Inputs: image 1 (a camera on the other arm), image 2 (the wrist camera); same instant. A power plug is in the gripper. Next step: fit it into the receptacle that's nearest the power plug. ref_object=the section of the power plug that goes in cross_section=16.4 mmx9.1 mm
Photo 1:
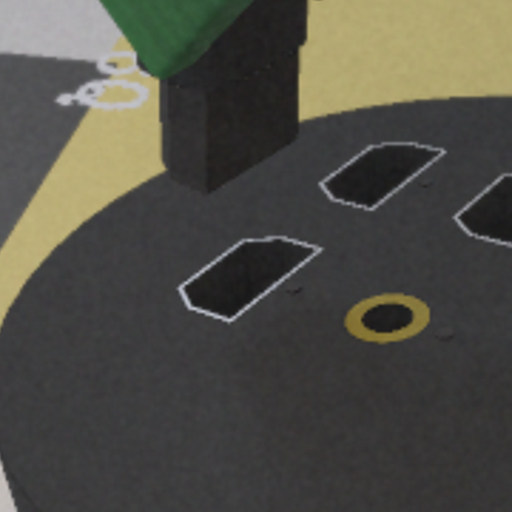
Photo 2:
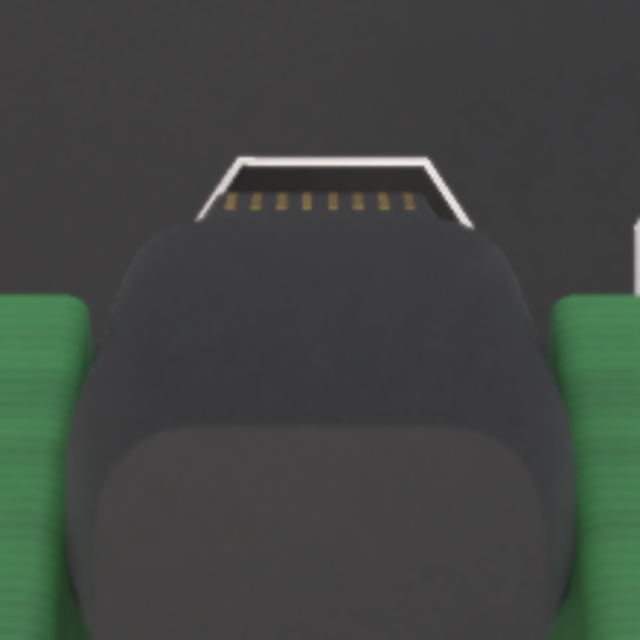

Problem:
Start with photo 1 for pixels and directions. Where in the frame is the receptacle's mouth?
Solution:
[244, 273]

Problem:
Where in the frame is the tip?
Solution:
[223, 155]

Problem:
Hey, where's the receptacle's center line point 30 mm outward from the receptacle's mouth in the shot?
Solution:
[206, 46]

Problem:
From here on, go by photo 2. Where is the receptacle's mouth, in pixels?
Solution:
[332, 242]

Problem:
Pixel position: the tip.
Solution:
[320, 273]

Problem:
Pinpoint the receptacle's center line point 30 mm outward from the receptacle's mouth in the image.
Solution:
[307, 307]

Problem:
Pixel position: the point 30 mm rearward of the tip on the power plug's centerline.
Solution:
[320, 468]

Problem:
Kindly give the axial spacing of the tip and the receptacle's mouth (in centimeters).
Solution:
1.62 cm

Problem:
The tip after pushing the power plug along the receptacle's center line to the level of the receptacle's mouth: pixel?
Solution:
[331, 242]

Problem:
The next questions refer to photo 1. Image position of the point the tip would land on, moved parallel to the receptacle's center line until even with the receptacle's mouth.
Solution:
[243, 274]

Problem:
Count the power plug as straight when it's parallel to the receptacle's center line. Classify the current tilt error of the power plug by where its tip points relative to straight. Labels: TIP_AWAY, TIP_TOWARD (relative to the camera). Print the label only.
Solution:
TIP_AWAY

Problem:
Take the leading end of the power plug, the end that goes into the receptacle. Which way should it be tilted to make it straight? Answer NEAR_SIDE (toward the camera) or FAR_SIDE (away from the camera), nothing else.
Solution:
NEAR_SIDE

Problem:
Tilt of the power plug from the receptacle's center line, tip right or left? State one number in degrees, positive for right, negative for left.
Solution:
-7.7

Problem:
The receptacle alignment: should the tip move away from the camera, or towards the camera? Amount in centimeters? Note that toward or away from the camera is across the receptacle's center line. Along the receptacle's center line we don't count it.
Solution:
0.00 cm
